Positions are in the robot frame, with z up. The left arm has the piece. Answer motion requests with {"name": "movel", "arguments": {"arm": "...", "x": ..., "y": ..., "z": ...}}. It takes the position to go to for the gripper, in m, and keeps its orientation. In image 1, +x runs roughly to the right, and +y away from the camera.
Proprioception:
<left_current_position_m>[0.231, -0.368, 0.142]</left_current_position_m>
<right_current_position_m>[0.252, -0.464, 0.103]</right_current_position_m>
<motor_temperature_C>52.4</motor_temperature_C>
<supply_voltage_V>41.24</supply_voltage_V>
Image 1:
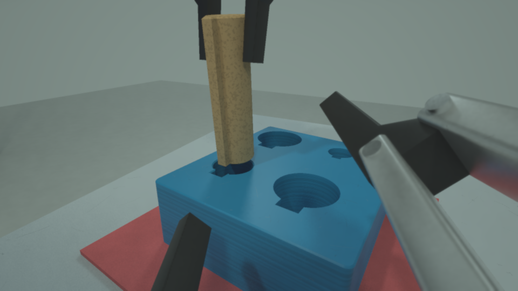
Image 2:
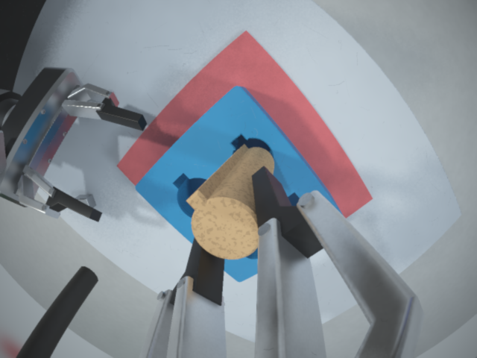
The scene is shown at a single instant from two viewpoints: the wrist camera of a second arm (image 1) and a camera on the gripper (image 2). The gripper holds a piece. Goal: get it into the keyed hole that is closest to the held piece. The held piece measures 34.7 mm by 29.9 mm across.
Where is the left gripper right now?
[0.231, -0.368, 0.142]
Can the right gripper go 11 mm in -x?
{"name": "movel", "arguments": {"arm": "right", "x": 0.241, "y": -0.464, "z": 0.103}}
